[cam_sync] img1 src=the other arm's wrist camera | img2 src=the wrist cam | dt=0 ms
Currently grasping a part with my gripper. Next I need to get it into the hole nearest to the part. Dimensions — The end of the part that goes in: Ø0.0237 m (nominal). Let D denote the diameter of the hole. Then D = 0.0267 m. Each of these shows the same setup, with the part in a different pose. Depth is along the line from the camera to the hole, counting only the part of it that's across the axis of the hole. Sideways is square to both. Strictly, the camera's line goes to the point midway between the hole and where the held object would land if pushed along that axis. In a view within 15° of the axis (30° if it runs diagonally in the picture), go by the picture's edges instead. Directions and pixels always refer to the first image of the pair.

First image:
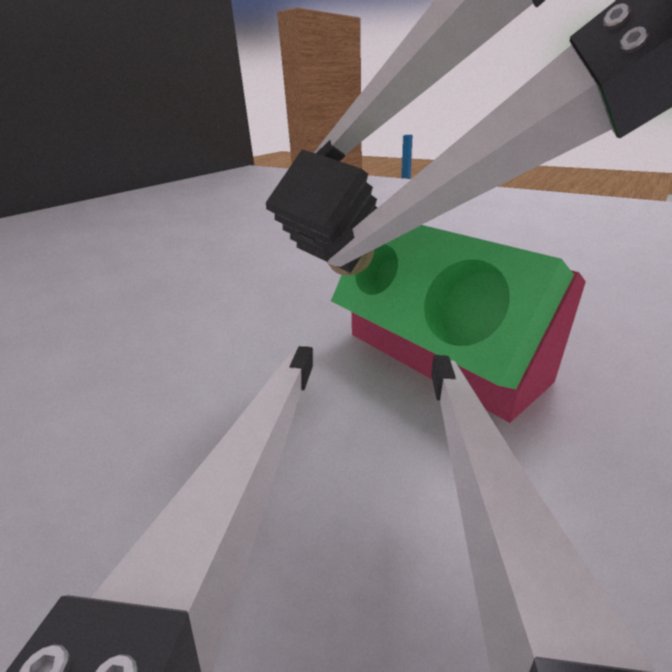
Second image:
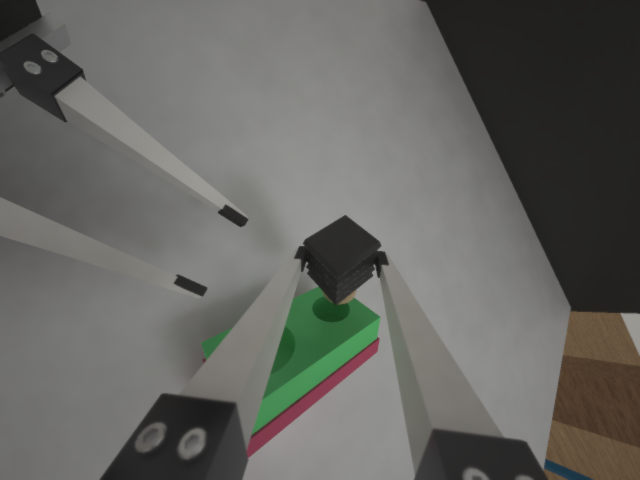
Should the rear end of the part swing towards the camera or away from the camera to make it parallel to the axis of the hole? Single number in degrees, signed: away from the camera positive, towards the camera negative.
15
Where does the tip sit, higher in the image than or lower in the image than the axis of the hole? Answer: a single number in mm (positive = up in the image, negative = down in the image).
1
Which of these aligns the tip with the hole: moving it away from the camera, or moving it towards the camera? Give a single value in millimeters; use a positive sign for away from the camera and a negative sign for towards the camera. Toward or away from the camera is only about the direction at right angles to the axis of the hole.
-6
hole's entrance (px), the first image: (375, 269)
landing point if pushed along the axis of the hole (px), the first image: (369, 263)

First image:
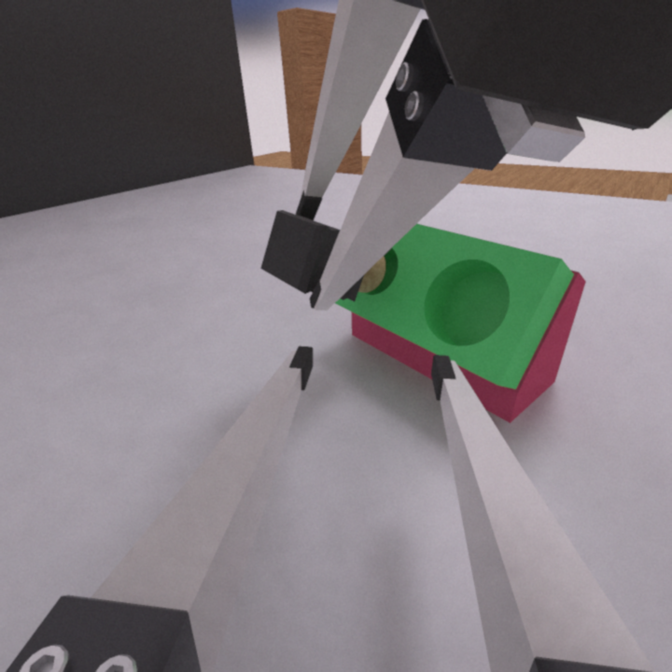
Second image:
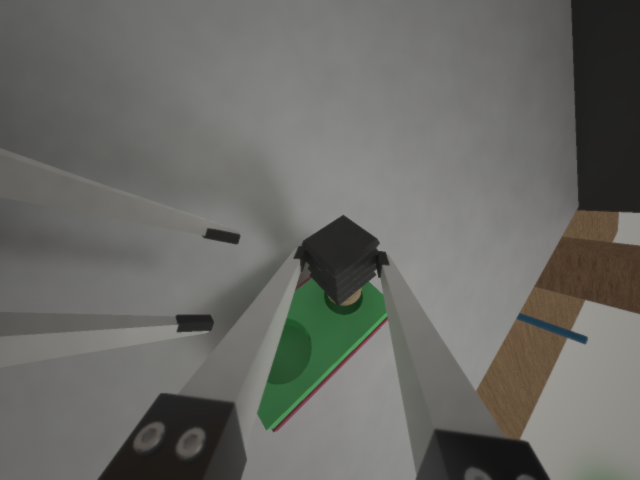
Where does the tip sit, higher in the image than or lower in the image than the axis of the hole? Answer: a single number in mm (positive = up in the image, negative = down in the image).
-2
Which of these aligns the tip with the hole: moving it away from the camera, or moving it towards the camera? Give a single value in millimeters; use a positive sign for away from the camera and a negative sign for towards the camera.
-2
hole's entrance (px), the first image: (375, 269)
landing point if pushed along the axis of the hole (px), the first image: (371, 271)

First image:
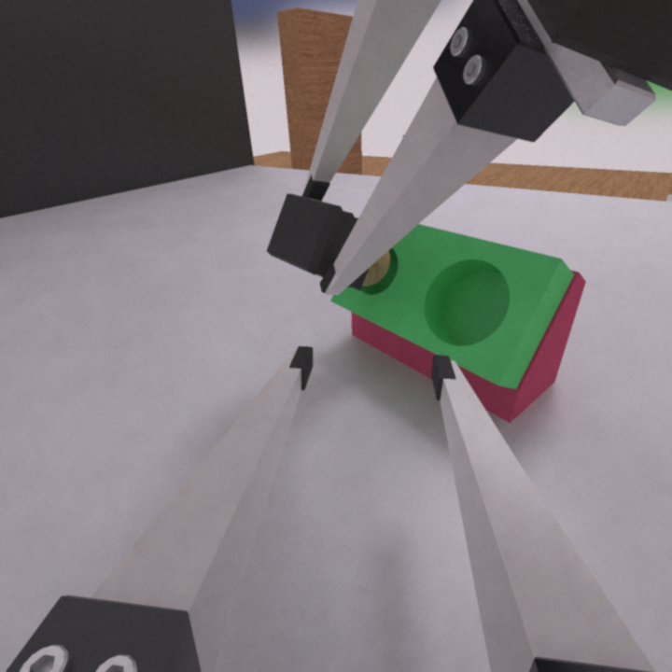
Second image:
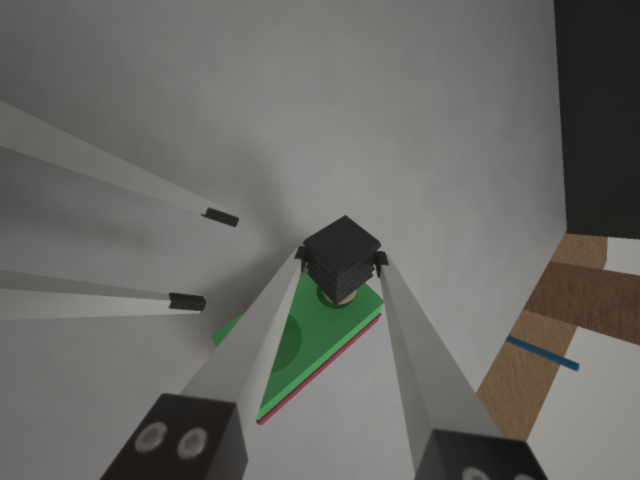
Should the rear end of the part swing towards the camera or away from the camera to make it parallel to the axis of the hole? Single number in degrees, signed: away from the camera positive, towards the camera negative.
2
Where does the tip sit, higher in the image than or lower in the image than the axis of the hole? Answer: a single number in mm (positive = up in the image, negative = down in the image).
2
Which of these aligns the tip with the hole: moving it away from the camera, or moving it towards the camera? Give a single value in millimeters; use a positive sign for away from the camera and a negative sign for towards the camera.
-2
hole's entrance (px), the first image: (375, 269)
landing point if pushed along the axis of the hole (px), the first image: (374, 265)

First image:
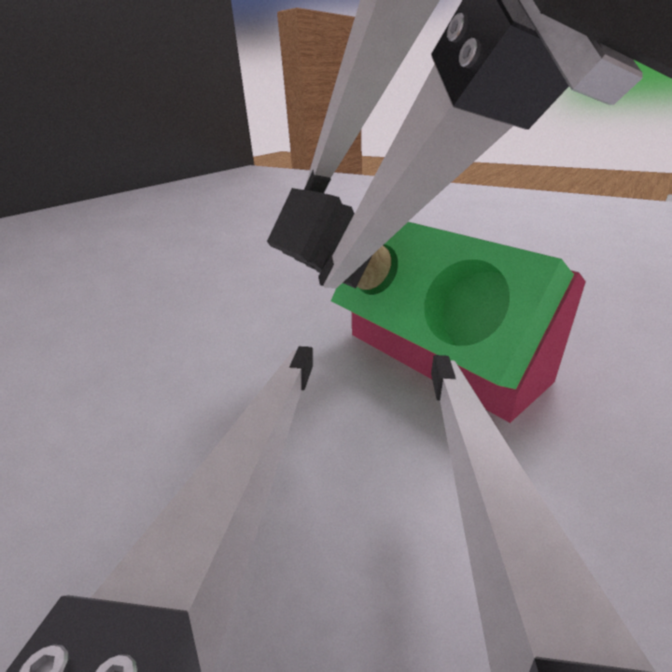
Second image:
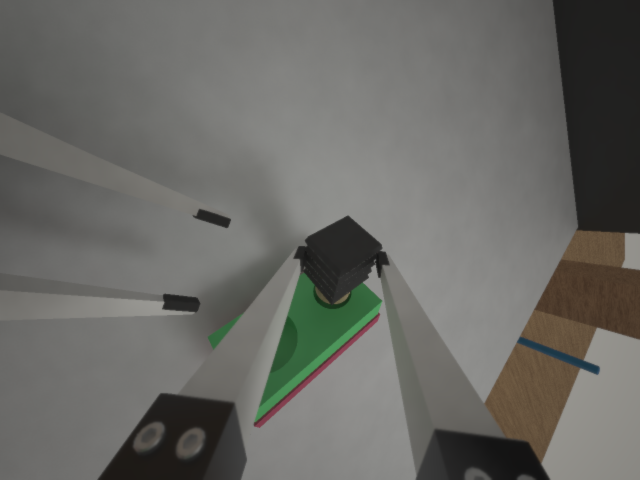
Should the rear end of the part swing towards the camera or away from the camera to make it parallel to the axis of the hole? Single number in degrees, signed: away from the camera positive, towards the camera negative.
-5
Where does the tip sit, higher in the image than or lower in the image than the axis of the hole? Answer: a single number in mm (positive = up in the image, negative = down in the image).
0
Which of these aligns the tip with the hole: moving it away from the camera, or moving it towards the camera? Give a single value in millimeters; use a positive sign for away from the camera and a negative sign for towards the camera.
0
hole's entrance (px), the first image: (375, 269)
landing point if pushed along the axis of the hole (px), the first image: (375, 269)

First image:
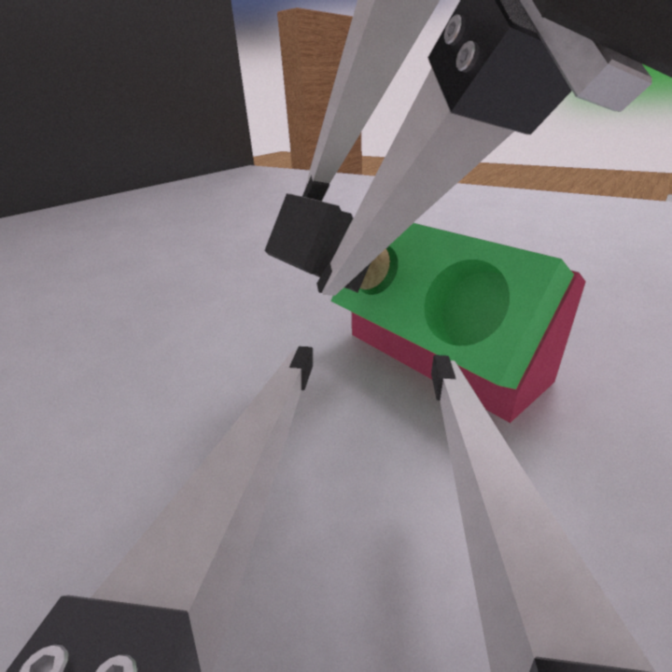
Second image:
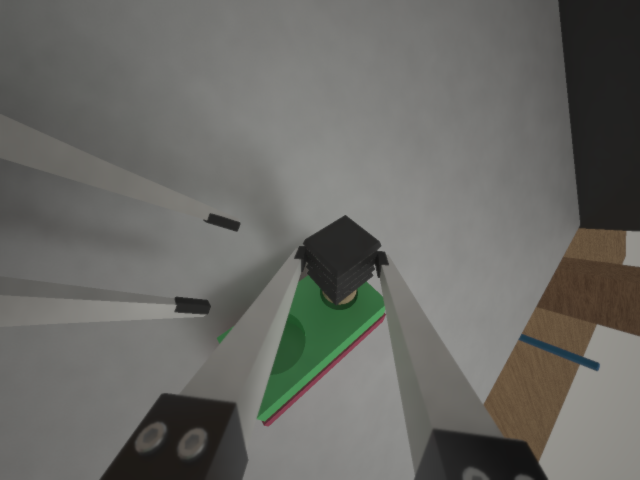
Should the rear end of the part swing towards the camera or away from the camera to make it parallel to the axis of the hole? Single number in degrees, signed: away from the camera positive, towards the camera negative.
0
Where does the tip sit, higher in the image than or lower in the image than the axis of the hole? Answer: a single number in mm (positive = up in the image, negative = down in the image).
0
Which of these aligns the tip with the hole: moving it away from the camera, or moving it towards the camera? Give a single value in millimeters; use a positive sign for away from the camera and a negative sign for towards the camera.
0
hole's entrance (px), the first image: (375, 269)
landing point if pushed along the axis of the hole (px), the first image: (375, 269)
